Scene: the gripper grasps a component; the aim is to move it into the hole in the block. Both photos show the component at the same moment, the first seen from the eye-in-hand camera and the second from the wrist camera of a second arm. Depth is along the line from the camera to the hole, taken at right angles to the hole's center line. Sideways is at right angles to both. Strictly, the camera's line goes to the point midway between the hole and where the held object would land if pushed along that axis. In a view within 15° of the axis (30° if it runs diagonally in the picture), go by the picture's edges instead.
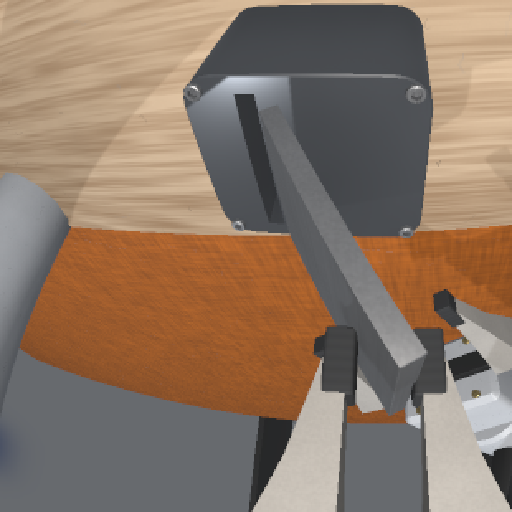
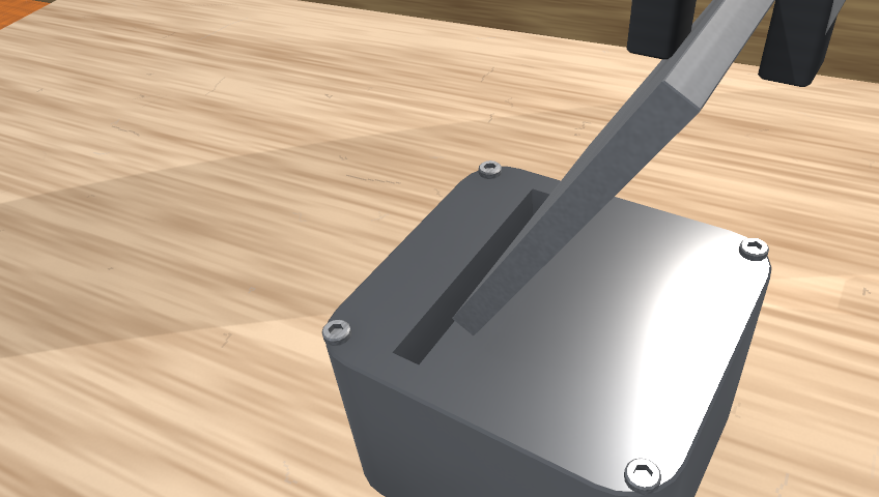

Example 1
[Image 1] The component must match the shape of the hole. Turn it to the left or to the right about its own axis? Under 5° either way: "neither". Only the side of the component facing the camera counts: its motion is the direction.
neither
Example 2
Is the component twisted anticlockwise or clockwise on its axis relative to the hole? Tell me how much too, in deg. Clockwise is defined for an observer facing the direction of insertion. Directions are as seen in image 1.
0°
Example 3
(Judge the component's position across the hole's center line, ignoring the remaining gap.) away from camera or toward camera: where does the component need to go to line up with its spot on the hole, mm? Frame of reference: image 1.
away from camera, 9.2 mm
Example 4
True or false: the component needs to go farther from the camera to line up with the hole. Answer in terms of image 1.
True
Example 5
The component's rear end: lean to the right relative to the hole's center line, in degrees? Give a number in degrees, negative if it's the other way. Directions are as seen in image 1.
29
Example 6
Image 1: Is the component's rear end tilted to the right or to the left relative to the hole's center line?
Right
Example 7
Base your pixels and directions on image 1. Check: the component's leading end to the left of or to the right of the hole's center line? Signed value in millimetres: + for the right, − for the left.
8.5
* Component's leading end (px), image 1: (284, 181)
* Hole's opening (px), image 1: (261, 168)
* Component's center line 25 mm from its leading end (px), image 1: (315, 242)
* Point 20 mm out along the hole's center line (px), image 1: (248, 212)
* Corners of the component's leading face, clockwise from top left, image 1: (258, 110), (277, 104), (304, 231), (290, 237)
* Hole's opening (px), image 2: (482, 266)
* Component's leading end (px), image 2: (536, 231)
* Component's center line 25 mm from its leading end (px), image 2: (592, 169)
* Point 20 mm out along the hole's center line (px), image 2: (477, 198)
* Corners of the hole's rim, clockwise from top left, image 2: (532, 188), (556, 196), (418, 365), (392, 352)
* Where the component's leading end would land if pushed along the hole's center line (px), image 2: (536, 267)
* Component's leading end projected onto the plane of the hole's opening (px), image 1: (290, 157)
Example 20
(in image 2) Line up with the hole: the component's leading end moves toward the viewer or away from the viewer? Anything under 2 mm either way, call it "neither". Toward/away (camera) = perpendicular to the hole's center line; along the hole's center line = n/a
neither
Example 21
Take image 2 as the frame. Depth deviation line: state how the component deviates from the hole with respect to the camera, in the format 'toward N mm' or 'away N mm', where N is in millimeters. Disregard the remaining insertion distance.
toward 1.0 mm
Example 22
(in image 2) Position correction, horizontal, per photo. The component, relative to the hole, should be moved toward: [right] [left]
Left
